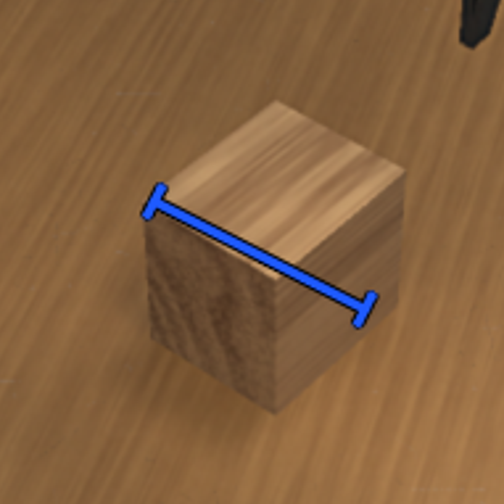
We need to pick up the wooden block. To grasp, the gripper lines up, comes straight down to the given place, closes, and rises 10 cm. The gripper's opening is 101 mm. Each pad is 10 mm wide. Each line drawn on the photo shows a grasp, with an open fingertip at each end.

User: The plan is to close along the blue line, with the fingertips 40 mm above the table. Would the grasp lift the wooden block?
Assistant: Yes
